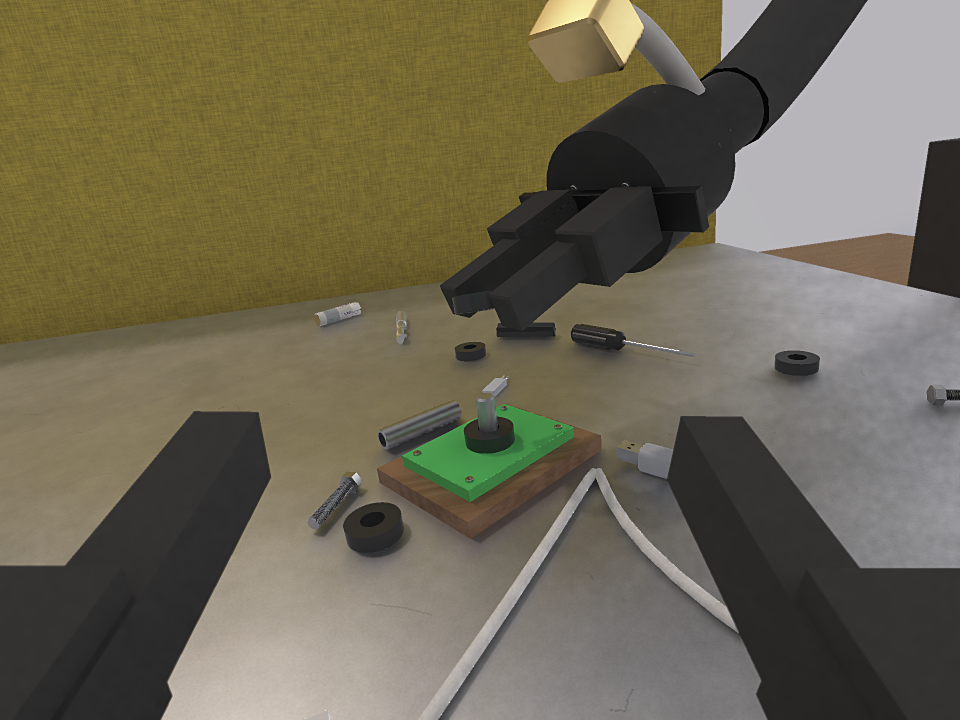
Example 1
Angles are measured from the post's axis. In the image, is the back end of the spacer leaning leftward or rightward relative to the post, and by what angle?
Leftward, 2°

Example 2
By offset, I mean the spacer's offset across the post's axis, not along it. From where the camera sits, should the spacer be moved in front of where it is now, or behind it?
behind

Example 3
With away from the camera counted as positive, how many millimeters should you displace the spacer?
3.6 mm

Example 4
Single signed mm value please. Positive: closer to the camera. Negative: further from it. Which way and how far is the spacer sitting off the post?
3.6

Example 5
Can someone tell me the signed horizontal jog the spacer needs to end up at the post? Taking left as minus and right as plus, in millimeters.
-3.6 mm

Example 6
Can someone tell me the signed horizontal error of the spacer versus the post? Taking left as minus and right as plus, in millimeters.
+3.6 mm

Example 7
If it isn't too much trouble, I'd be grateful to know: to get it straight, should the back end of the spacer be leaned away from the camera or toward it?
Toward

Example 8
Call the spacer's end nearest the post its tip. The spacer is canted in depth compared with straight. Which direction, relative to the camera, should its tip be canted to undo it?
Away from the camera
